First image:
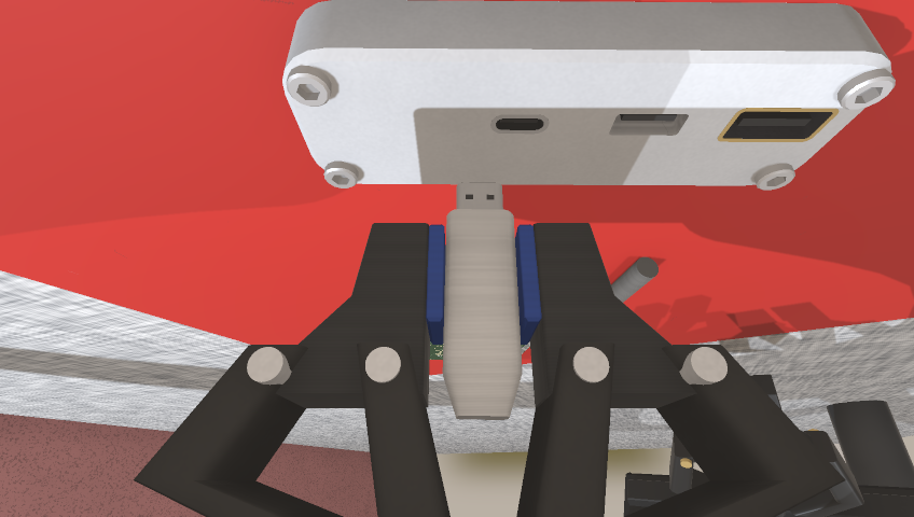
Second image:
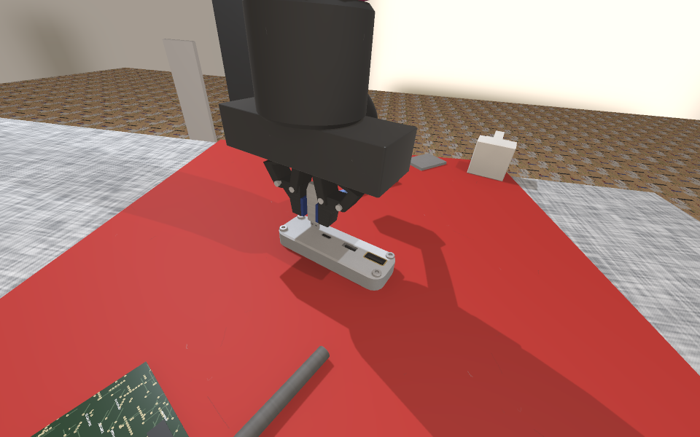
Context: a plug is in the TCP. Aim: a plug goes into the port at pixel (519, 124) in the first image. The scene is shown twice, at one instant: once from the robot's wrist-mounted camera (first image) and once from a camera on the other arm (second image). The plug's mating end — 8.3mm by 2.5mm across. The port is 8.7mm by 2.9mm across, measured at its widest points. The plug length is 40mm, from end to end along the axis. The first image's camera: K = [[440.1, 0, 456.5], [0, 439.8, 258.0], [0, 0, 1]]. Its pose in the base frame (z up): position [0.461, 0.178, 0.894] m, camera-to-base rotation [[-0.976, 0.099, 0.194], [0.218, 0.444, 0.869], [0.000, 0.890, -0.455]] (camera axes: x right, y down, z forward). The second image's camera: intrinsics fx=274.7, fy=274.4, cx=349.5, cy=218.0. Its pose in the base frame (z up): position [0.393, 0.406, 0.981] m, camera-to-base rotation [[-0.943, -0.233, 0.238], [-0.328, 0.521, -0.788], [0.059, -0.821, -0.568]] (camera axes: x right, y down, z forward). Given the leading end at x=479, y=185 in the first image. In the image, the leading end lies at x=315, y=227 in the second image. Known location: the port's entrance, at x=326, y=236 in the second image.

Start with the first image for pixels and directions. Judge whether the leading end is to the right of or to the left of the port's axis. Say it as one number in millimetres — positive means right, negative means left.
-7.9
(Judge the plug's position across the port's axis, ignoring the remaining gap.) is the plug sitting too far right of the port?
no
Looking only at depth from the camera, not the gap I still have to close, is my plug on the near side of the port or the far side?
It's on the far side.
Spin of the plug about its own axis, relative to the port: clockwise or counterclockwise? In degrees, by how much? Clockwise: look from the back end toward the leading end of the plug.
0 degrees
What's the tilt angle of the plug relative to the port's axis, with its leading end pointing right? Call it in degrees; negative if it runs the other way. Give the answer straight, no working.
1
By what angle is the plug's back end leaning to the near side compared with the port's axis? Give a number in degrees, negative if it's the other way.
0
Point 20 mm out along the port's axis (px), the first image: x=527, y=218
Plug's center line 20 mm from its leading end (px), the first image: x=480, y=287
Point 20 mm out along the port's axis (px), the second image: x=326, y=216
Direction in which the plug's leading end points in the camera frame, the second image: [-0.05, 0.82, 0.56]
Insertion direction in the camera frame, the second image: [-0.06, 0.82, 0.57]
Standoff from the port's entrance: 9.5 mm
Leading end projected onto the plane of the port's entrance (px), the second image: x=315, y=236
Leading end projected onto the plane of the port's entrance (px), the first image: x=478, y=145
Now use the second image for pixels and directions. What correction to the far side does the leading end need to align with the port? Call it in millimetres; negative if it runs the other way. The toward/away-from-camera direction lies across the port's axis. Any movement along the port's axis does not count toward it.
0.2
